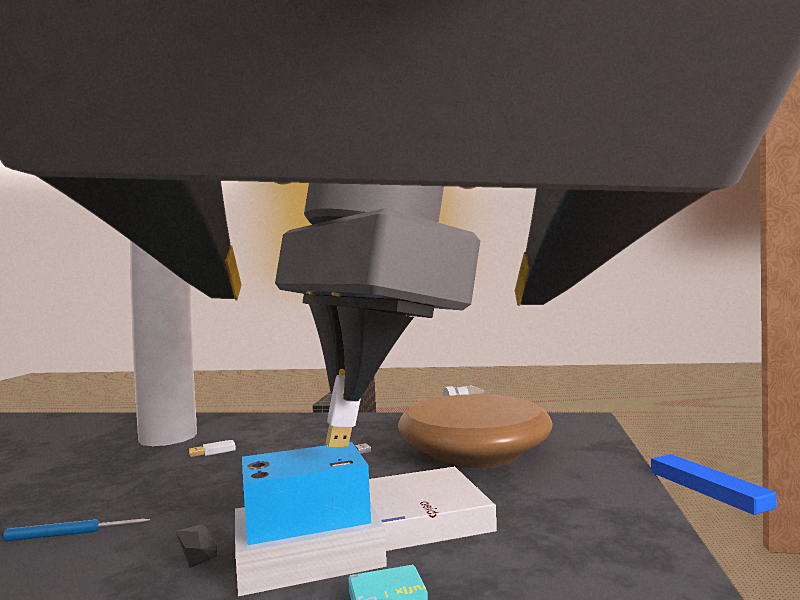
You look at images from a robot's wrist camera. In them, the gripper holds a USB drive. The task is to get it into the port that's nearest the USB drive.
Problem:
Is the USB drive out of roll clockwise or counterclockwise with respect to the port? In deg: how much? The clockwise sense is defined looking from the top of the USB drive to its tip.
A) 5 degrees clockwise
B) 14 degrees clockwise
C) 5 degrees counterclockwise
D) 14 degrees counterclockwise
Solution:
D
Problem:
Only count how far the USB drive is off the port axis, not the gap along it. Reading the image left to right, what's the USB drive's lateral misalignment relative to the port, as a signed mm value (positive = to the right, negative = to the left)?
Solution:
-1.9 mm
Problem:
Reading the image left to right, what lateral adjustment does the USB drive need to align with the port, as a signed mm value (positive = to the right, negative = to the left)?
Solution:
+1.9 mm
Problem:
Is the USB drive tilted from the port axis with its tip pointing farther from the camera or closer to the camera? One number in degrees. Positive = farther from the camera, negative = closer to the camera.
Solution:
4
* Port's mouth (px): (341, 463)
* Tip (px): (336, 445)
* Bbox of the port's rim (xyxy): [329, 460, 353, 466]
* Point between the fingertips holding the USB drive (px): (344, 398)
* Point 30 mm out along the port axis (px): (338, 409)
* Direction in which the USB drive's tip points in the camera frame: [-0.20, 0.98, 0.09]
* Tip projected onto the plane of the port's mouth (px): (337, 463)
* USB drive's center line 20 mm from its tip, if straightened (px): (334, 409)
